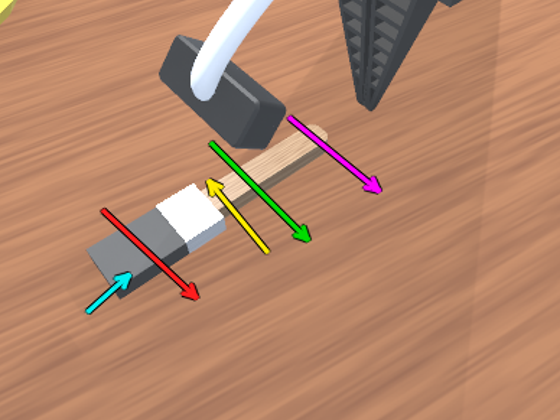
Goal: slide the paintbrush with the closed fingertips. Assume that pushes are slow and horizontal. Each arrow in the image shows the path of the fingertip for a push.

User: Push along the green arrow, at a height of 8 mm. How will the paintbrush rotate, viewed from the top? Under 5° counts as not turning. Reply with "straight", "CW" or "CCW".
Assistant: CW
